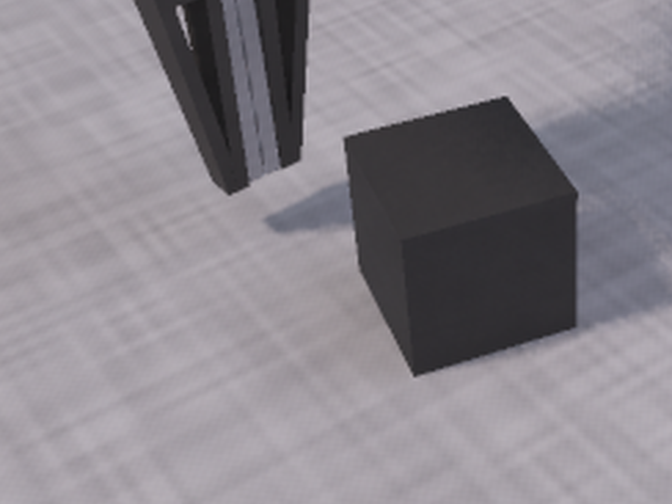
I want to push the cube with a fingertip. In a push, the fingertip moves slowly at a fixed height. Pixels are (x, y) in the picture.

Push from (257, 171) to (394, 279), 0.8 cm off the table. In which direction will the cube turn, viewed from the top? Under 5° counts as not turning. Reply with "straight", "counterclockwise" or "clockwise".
counterclockwise
